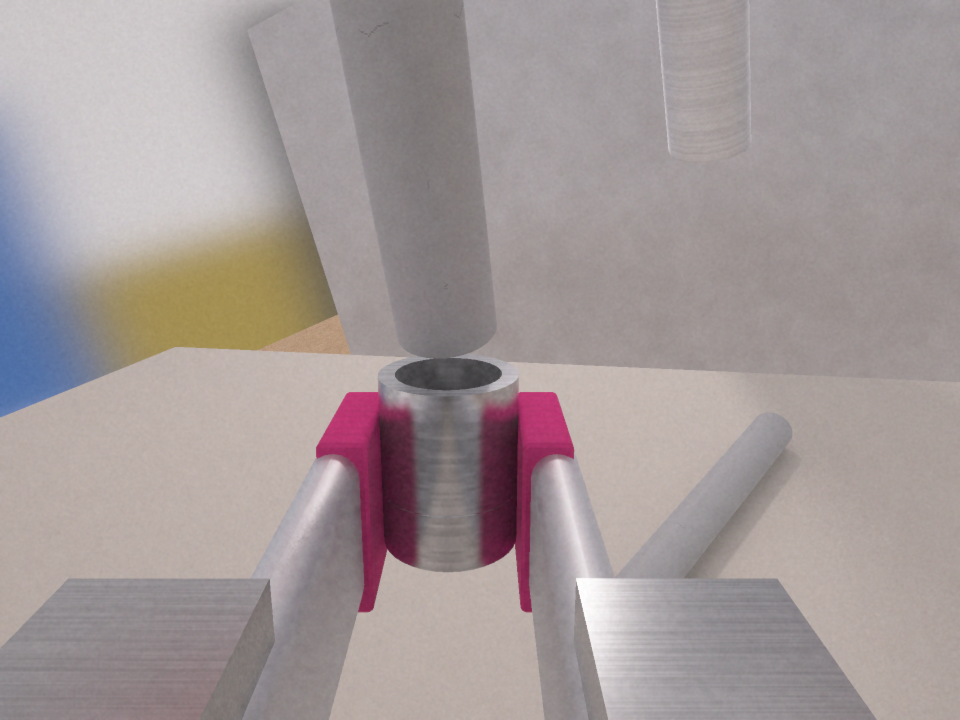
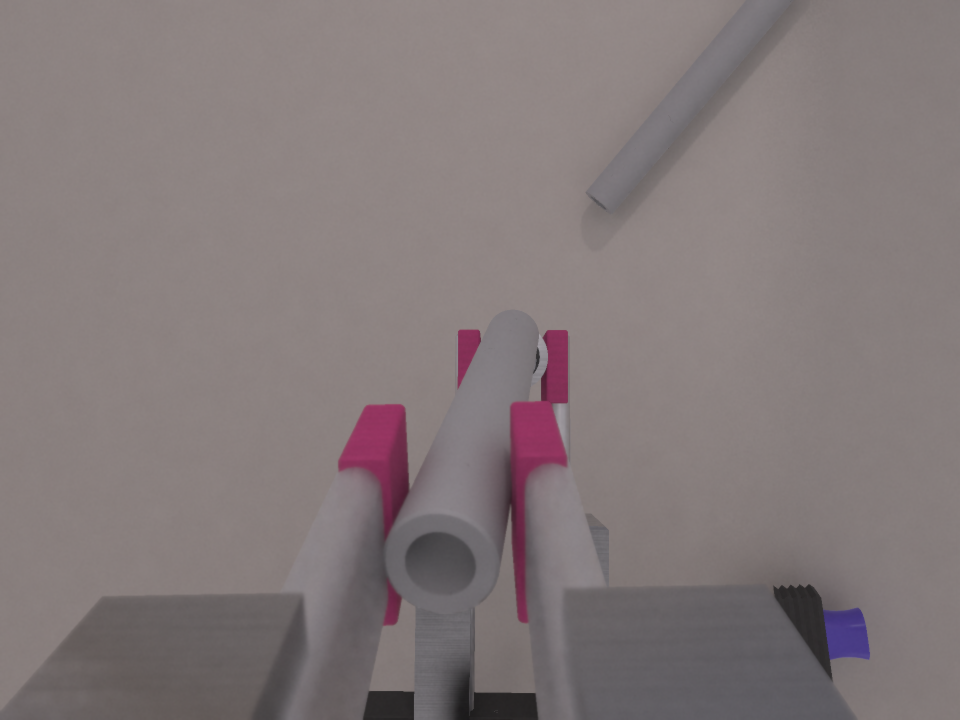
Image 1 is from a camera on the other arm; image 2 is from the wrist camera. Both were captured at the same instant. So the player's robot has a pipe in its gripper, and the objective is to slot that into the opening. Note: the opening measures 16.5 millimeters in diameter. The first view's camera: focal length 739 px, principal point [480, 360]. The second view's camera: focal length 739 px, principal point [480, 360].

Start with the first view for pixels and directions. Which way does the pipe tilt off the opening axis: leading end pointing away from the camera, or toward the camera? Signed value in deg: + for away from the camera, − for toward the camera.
19

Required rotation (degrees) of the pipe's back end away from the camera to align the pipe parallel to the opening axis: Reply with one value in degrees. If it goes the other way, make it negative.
19

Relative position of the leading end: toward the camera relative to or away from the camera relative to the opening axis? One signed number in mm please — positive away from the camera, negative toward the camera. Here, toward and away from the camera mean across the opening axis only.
6.3

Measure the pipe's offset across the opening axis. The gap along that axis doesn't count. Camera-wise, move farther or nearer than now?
Nearer

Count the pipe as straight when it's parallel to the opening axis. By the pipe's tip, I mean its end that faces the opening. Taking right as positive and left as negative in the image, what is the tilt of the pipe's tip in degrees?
7°

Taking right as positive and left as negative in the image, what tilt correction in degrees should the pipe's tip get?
-7°
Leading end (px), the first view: [446, 329]
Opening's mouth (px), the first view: [448, 372]
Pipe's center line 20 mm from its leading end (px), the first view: [429, 213]
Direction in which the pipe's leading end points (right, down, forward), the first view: [0.10, 0.81, 0.58]
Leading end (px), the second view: [512, 335]
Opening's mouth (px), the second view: [513, 356]
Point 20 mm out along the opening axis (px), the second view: [515, 352]
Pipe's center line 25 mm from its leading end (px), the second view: [506, 356]
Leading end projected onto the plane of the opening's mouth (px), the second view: [512, 336]
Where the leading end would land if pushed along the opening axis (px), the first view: [447, 361]

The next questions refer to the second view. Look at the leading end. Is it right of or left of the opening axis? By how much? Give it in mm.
Left, 0.4 mm
